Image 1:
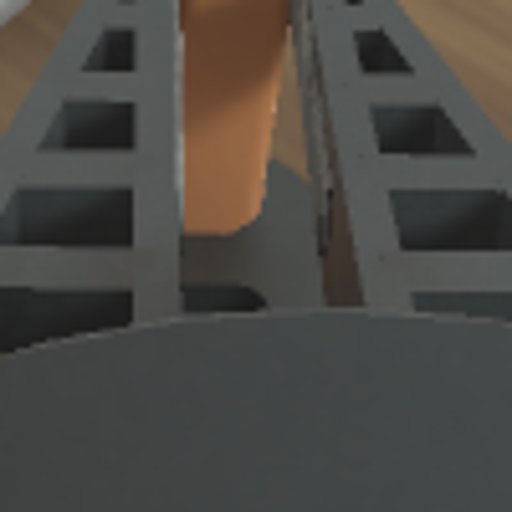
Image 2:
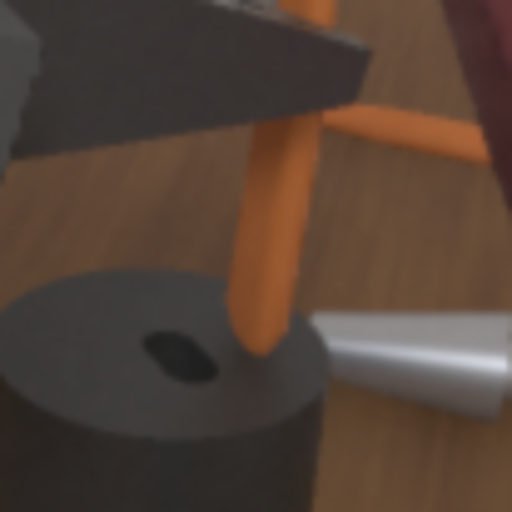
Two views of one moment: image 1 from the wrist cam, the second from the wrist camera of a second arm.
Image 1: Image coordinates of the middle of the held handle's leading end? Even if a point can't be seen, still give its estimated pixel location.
(206, 220)

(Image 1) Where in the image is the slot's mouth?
(208, 321)

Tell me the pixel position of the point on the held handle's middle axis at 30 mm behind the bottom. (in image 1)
(226, 52)

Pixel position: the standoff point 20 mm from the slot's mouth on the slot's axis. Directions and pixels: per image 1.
(215, 223)

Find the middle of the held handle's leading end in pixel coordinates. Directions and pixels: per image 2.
(251, 340)

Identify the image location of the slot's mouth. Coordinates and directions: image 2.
(180, 356)

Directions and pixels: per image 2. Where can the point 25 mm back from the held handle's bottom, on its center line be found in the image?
(281, 165)

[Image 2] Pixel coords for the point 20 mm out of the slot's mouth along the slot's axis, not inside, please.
(192, 215)

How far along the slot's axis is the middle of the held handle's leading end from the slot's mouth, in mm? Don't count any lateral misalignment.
0.6 mm

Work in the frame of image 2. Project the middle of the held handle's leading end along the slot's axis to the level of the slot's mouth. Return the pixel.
(251, 344)

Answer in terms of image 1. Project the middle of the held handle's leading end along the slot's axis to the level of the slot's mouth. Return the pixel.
(206, 223)

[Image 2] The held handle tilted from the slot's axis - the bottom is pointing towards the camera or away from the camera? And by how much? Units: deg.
away, 0.5 degrees

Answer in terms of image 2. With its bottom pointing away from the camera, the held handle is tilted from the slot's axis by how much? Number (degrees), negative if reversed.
+0.5

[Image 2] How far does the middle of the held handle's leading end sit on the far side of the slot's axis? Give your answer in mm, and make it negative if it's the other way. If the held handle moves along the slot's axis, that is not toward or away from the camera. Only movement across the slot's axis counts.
+4.8

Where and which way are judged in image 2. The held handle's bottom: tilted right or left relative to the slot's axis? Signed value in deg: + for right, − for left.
-3.3
